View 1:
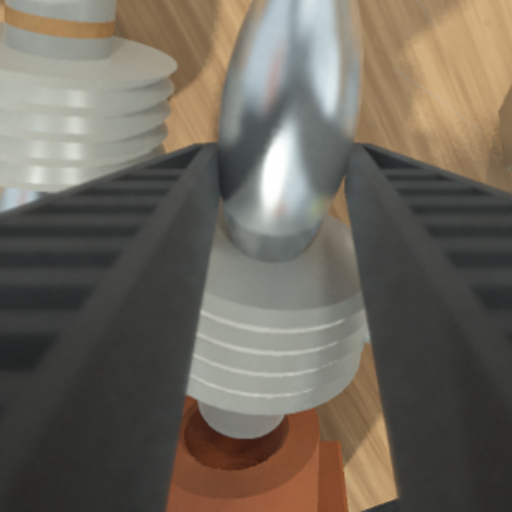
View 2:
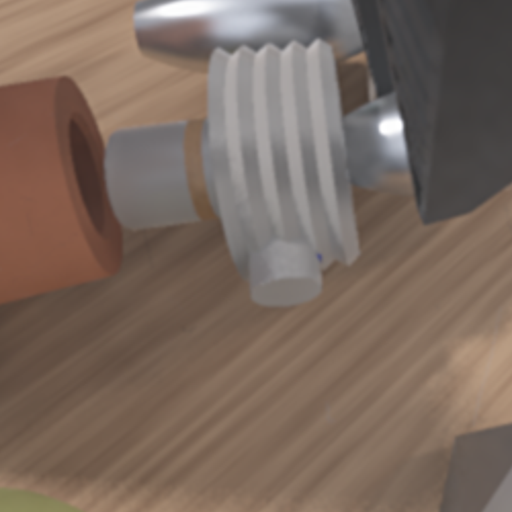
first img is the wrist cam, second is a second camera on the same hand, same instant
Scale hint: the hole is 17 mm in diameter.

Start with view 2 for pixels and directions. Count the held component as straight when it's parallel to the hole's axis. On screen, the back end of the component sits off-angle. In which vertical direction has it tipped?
Down
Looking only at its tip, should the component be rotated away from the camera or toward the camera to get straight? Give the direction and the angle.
Toward the camera, 8°
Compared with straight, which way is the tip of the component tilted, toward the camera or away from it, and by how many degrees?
Away from the camera, 8°
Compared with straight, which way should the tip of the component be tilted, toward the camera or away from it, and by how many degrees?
Toward the camera, 8°
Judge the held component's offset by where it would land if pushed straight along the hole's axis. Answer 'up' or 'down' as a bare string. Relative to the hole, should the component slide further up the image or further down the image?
up
